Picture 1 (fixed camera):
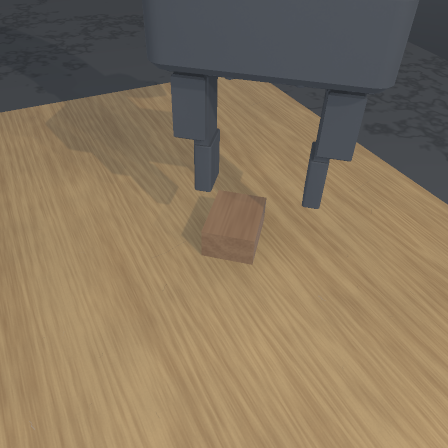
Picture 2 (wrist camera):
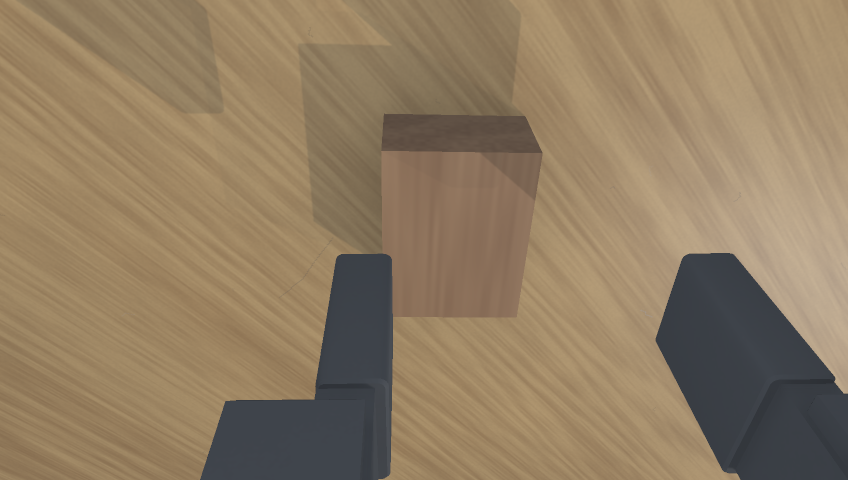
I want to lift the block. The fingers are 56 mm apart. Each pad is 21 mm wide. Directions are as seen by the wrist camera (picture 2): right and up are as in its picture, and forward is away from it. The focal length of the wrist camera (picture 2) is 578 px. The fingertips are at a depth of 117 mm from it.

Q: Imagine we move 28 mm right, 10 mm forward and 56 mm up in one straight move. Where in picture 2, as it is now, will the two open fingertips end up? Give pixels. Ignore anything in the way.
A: [525, 38] and [776, 41]

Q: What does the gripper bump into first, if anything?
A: The block
